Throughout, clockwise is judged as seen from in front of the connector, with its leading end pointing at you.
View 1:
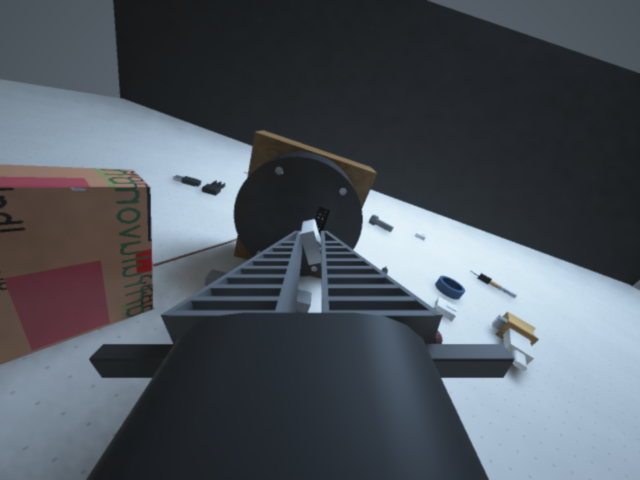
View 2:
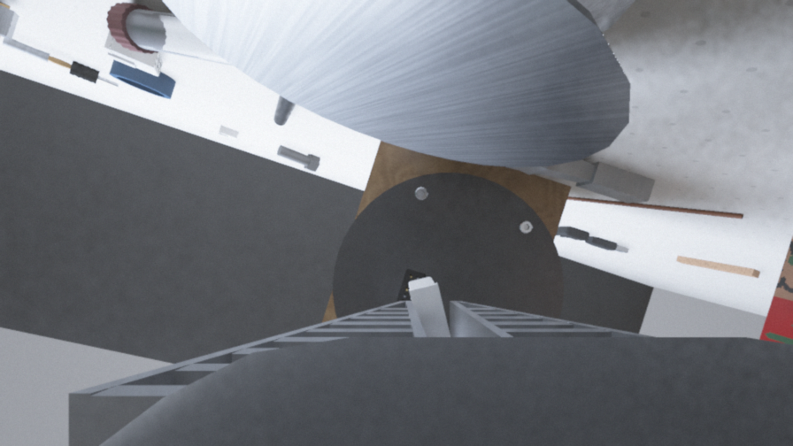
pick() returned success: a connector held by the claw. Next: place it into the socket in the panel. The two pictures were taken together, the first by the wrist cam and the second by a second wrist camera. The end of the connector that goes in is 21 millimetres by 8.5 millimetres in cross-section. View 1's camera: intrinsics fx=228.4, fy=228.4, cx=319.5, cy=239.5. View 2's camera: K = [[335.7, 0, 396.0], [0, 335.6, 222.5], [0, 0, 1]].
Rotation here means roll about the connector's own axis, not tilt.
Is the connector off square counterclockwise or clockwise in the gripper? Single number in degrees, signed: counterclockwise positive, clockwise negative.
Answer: -14
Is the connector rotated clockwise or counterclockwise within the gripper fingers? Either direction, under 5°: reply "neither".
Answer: Clockwise
